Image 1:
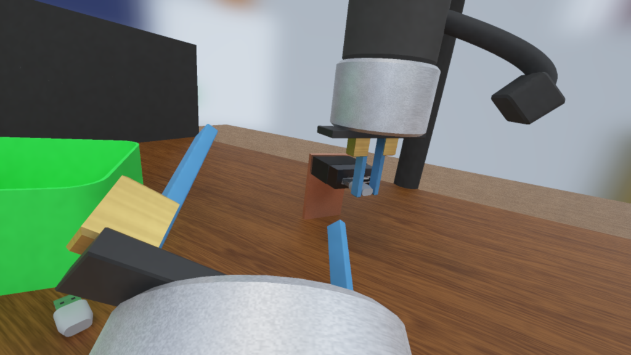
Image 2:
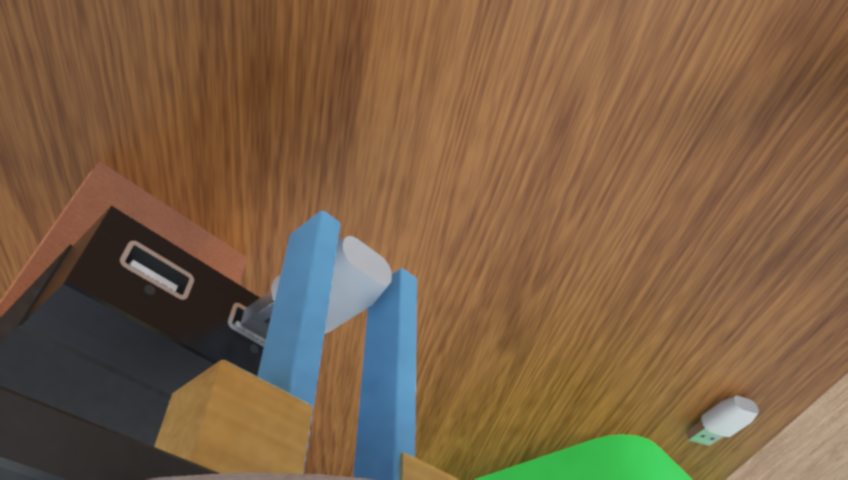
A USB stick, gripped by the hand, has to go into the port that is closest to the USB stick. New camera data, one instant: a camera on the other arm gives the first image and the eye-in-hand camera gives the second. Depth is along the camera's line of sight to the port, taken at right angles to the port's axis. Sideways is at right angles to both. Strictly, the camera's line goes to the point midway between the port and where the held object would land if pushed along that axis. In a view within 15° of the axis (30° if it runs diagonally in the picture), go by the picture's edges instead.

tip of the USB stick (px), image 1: [347, 181]
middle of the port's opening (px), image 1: [347, 180]
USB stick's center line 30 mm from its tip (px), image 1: [366, 191]
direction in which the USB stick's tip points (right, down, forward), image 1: [-0.46, -0.33, 0.83]
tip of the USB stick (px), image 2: [265, 330]
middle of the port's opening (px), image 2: [258, 329]
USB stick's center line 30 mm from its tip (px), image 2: [363, 263]
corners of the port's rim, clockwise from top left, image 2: [237, 306], [284, 334], [279, 352], [231, 324]
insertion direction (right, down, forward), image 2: [-0.73, 0.49, 0.47]
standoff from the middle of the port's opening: 1.3 mm
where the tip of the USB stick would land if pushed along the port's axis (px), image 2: [261, 333]
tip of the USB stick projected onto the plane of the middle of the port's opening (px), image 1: [347, 180]
